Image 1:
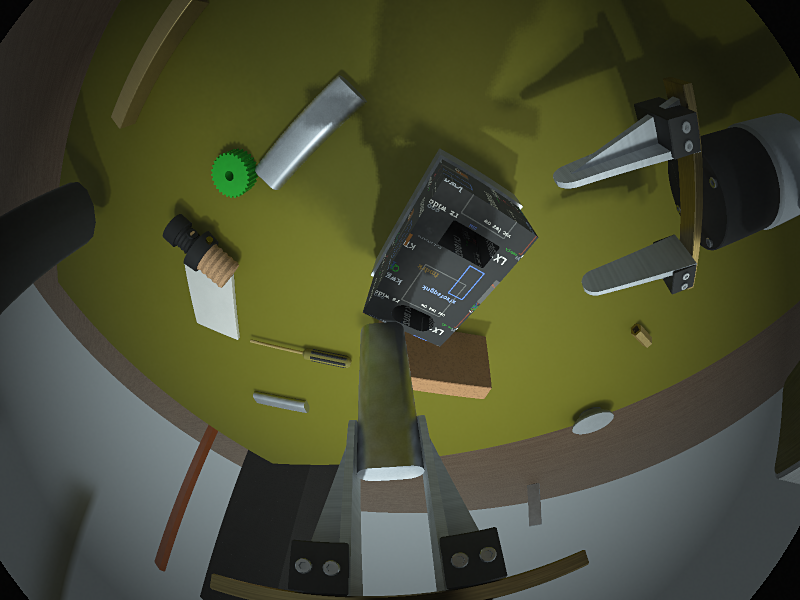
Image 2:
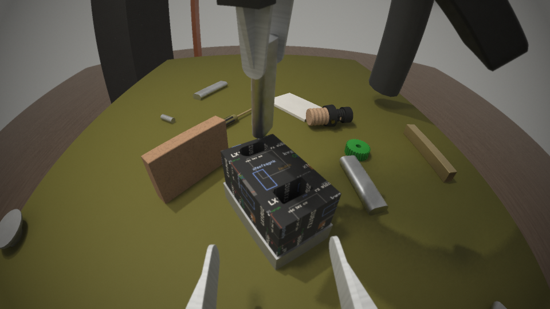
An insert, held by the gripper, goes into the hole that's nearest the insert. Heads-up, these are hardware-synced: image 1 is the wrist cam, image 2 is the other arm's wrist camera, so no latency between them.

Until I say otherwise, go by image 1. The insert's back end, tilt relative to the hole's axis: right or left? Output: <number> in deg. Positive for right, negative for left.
10
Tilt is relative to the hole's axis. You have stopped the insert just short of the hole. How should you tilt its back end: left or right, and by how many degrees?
Left, 10°
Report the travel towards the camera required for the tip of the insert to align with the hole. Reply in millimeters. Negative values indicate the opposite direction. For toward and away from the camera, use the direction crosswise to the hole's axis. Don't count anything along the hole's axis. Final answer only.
3
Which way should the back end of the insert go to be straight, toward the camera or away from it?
Away from the camera, by 9°.
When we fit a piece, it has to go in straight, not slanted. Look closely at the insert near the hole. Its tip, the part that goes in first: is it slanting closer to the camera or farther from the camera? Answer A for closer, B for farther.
B
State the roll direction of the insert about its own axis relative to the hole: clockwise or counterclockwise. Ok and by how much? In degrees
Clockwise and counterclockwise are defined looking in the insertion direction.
29° counterclockwise
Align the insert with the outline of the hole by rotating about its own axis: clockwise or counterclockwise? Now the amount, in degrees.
29° clockwise
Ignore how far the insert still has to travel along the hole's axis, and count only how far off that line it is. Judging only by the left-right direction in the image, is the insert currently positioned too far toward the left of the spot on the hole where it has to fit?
Yes
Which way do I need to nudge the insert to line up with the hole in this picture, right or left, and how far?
Right, 17 mm
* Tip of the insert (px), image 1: (382, 331)
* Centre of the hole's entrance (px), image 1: (413, 318)
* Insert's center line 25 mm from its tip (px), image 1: (383, 361)
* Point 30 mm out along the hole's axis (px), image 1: (408, 357)
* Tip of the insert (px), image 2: (262, 129)
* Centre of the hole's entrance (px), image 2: (253, 148)
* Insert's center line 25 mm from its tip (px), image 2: (263, 108)
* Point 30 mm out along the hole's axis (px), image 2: (253, 119)
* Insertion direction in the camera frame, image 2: [-0.03, 0.79, 0.62]
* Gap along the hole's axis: 11 mm
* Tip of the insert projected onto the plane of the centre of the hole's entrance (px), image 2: (262, 139)
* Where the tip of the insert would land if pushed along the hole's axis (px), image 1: (385, 318)
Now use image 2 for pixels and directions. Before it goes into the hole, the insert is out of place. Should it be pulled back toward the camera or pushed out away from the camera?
Pulled back
